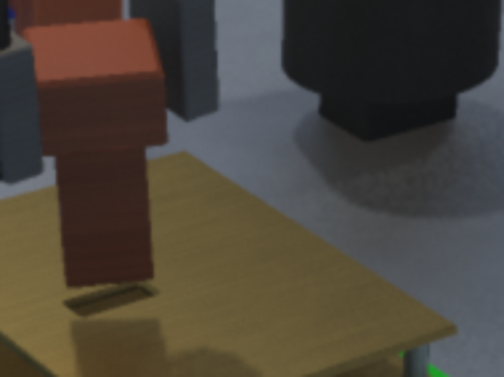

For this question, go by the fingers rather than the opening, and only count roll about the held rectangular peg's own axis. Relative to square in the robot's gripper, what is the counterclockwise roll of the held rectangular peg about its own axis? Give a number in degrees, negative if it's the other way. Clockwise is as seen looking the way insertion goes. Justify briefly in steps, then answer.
Across its tip, its midline runs from [67, 281] to [150, 273]
Square in the fingers, that would run from [73, 291] to [143, 264]
So it's rolled about 27° clockwise
Final answer: -27
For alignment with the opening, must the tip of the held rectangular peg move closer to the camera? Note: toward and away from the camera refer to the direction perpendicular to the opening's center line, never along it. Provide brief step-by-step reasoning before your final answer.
Tip at [109, 277], opening at [111, 297]
Gap along the axis ≈ 7.2 mm
Pushed straight in, it lands at [109, 310]
Its miss has a component of 12.8 px closer to the camera
Scale that way ≈ 2.45 px/mm
Offset = 12.8 / 2.45 = 5.2 mm
Final answer: No
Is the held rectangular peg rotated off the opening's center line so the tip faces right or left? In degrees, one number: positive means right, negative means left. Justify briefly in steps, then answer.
Tip at [109, 277]
30 mm back along its center line: [98, 140]
If it were straight, that would be at [108, 135]
The difference has a component of 10.0 px left
At about 5.41 px/mm, that's 10.0 / 5.41 = 1.8 mm
Its back end leans asin(1.8 / 30) = 3° that way, so its tip points right
Final answer: +3
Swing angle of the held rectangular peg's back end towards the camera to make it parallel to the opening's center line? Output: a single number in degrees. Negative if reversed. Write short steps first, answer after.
Tip at [109, 277]
30 mm back along its center line: [98, 140]
If it were straight, that would be at [108, 135]
The difference has a component of 4.6 px closer to the camera
At about 2.26 px/mm, that's 4.6 / 2.26 = 2.0 mm
Its back end leans asin(2.0 / 30) = 4° that way, so its tip points farther from the camera
Final answer: -4
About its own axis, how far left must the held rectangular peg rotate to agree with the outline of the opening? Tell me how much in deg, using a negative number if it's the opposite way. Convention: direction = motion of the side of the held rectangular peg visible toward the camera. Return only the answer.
-27
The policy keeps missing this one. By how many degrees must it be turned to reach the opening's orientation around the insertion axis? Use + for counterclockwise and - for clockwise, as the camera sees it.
27°
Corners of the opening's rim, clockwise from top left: [65, 302], [139, 280], [157, 292], [82, 315]
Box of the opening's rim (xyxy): [65, 280, 157, 315]
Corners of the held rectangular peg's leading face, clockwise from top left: [66, 274], [149, 266], [152, 280], [68, 288]
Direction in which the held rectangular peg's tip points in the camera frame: [-0.02, 0.84, 0.54]
